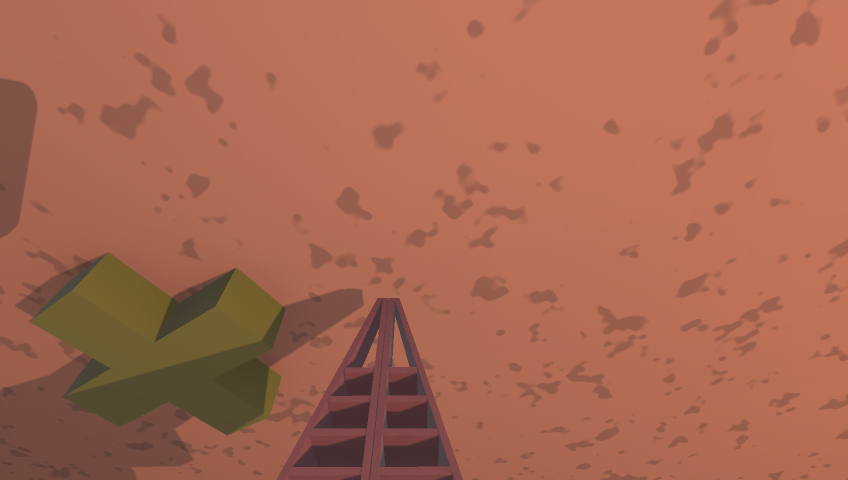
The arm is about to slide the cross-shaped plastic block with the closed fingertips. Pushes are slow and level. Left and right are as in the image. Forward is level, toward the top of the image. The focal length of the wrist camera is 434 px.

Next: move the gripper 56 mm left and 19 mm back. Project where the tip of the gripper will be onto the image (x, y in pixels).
(217, 349)

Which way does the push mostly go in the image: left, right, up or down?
left

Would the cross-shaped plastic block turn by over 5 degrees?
No.
